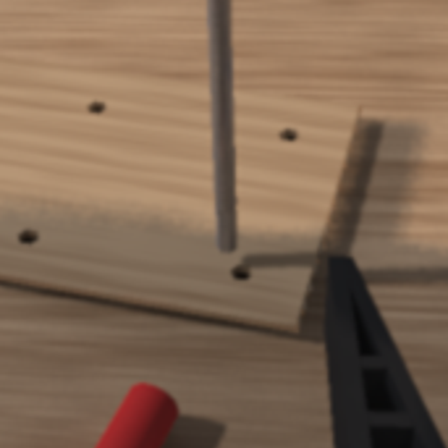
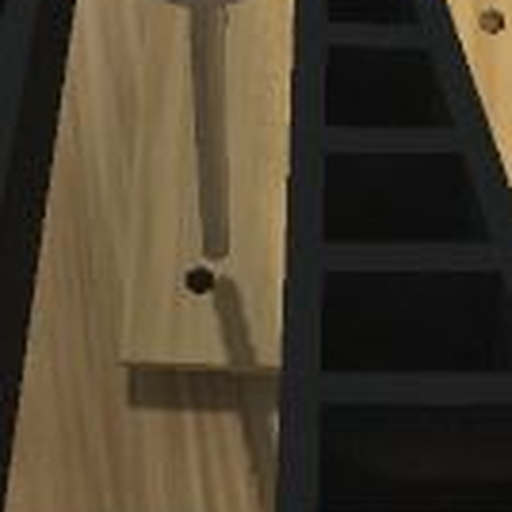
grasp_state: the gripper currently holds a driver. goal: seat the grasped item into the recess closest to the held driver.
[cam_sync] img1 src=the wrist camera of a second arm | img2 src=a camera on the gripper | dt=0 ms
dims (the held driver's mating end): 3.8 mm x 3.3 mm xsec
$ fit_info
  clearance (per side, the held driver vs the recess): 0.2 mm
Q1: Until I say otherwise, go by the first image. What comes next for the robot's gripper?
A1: Move the driver 3 mm right and 3 mm toward the camera. Then guide it straight in.
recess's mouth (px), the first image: (241, 272)
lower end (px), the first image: (227, 247)
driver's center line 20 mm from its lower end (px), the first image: (224, 158)
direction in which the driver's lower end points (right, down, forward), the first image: [0.04, 0.78, 0.62]
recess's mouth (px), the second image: (199, 280)
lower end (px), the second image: (216, 250)
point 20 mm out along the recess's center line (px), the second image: (192, 224)
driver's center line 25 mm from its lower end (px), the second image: (213, 174)
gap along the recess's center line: 3 mm
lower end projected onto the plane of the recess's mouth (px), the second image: (216, 259)
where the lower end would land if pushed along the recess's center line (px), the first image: (227, 261)

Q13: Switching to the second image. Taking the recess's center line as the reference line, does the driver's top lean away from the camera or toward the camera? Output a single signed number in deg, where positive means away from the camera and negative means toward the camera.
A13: 0.5
